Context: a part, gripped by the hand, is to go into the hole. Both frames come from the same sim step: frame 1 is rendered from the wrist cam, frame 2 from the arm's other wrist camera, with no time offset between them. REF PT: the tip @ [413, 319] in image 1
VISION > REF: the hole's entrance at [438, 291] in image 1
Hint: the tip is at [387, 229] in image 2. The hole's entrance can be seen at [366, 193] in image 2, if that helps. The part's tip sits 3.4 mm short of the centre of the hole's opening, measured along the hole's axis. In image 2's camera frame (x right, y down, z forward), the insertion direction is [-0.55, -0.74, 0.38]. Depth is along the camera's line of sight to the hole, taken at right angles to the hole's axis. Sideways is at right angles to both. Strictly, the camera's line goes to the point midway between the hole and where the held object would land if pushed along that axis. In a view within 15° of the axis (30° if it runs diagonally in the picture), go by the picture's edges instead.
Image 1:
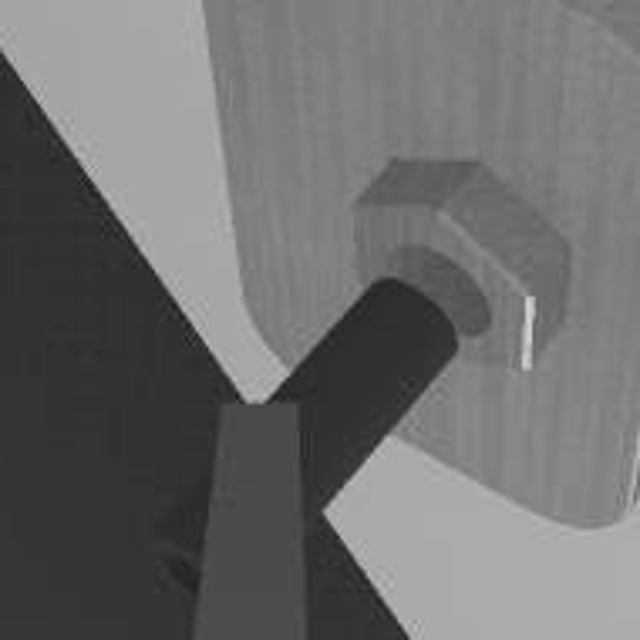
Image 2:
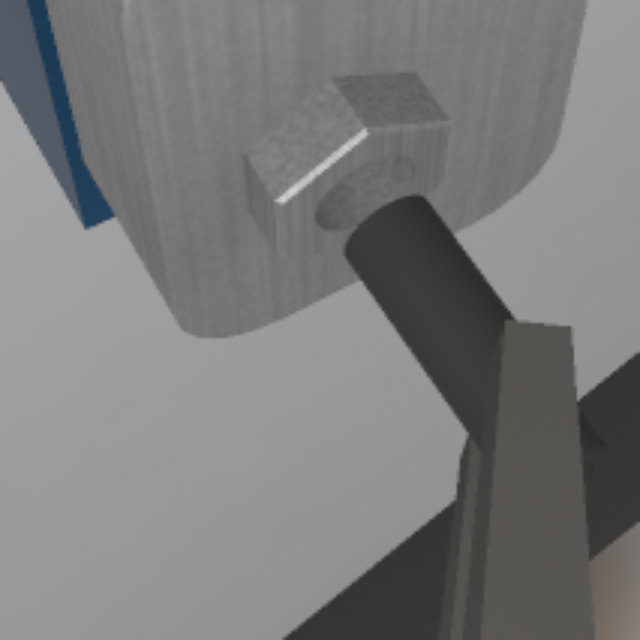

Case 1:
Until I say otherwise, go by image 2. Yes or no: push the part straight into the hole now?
Yes. It's lined up and straight, so push it straight in.
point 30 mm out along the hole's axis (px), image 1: [178, 608]
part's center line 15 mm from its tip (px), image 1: [281, 469]
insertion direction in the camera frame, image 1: [0.56, -0.65, 0.51]
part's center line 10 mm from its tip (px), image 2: [458, 328]
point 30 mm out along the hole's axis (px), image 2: [576, 511]
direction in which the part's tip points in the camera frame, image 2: [-0.58, -0.72, 0.37]
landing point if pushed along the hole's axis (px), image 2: [365, 196]
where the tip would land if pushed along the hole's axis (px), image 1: [438, 287]
